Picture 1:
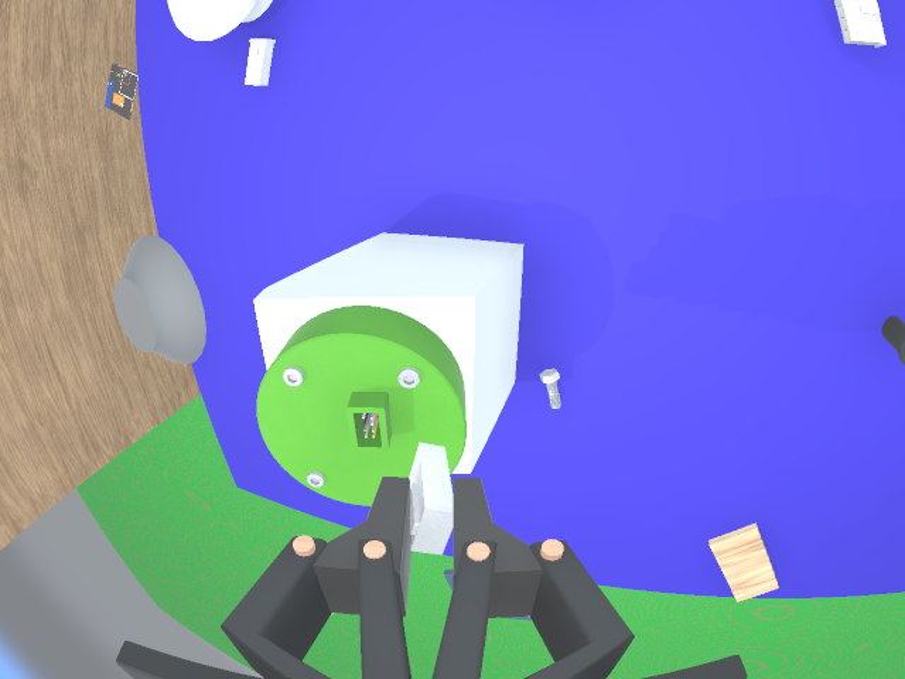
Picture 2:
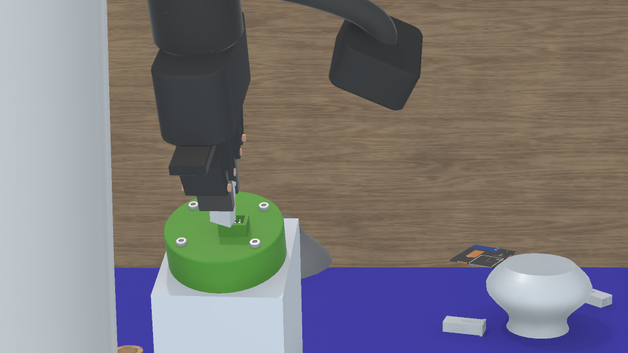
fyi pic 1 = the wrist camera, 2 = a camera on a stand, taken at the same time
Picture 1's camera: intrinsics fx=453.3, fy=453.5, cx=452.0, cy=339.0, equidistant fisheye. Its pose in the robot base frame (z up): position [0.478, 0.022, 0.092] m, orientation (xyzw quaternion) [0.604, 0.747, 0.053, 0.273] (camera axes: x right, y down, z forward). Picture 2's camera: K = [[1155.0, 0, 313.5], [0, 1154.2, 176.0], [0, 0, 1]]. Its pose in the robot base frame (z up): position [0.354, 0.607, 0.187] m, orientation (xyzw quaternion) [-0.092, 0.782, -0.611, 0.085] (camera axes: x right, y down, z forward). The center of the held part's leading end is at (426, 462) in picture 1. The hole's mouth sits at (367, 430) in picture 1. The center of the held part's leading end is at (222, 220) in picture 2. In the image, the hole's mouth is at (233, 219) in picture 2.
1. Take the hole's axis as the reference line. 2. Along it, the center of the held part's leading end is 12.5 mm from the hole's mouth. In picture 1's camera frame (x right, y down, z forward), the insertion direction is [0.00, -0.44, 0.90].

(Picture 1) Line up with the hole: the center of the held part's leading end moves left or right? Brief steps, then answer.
Leading end at (426, 462), hole at (367, 430)
Gap along the axis ≈ 12.5 mm
Pushed straight in, it lands at (428, 435)
Its miss has a component of 60.7 px right
Scale that way ≈ 3.21 px/mm
Offset = 60.7 / 3.21 = 18.9 mm
So: Left

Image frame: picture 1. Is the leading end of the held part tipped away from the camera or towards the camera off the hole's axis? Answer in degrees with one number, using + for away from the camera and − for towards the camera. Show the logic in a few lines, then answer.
Leading end at (426, 462)
20 mm back along its center line: (431, 507)
If it were straight, that would be at (423, 512)
The difference has a component of 6.1 px towards the camera
At about 2.63 px/mm, that's 6.1 / 2.63 = 2.3 mm
Its rear end leans asin(2.3 / 20) = 7° that way, so its leading end points away from the camera
So: +7

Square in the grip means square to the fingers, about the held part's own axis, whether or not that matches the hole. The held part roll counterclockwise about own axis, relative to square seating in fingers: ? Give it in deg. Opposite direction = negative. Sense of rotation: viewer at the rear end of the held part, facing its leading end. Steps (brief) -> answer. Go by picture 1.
Across its leading end, its midline runs from (413, 459) to (439, 464)
Square in the fingers, that would run from (413, 462) to (439, 461)
So it's rolled about 16° clockwise
So: -16

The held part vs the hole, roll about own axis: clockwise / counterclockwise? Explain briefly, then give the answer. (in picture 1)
Across its leading end, its midline runs from (413, 459) to (439, 464)
Matched to the hole, that would run from (413, 462) to (439, 461)
So it's rolled about 16° clockwise
So: Clockwise

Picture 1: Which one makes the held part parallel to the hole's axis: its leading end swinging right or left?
Right

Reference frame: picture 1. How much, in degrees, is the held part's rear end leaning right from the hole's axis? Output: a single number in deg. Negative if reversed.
+5
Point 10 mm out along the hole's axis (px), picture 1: (362, 450)
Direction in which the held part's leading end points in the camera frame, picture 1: [-0.11, -0.34, 0.93]
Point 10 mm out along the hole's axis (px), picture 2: (231, 205)
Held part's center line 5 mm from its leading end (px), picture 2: (222, 214)
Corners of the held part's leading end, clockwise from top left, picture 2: (215, 213), (235, 220), (230, 228), (210, 221)
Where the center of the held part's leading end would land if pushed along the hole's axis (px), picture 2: (225, 238)
